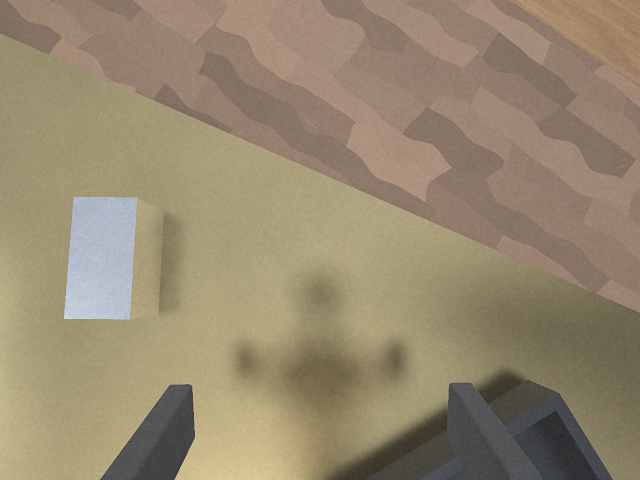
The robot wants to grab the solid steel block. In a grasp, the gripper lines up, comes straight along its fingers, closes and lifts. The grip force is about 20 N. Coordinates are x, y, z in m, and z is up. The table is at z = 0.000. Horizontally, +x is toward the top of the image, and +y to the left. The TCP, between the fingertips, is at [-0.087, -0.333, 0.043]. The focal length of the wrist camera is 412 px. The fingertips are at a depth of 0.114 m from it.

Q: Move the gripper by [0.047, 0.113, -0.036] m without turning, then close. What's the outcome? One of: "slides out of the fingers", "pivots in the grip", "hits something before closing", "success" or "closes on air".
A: hits something before closing
